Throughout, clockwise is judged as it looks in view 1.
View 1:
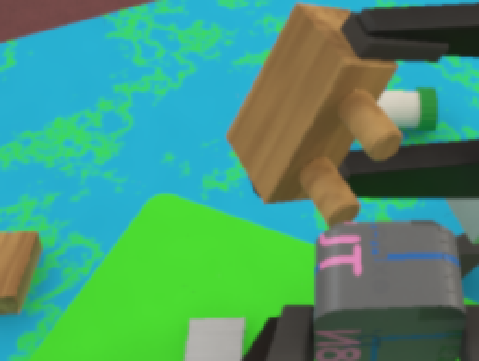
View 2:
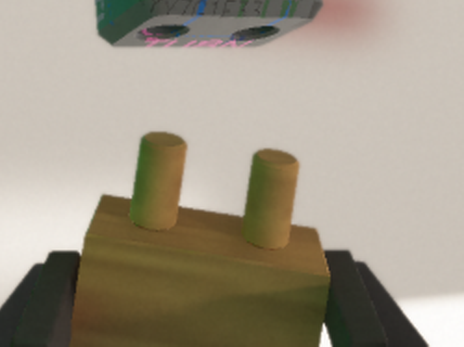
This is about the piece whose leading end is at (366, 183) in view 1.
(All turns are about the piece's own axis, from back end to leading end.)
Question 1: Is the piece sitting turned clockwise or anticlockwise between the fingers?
Clockwise
